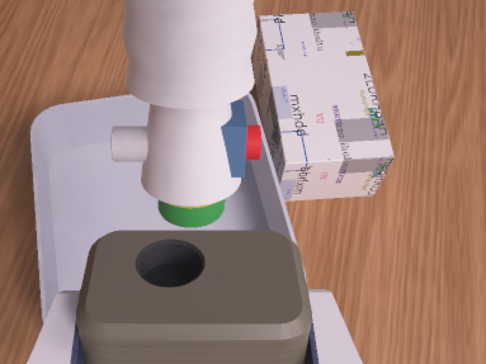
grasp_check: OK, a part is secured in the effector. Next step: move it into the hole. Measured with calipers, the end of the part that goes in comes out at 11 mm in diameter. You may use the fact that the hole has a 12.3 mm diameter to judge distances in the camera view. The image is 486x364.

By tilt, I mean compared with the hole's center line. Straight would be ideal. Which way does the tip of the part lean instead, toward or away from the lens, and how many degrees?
Toward the lens, 2.6°
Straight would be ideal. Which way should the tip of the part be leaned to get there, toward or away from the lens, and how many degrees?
Away from the lens, 2.6°
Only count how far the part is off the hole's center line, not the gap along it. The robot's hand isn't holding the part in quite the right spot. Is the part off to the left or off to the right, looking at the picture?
It's off to the right.
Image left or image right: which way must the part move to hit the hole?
Image left
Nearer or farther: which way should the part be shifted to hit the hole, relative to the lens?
Farther
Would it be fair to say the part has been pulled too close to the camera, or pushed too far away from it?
pulled
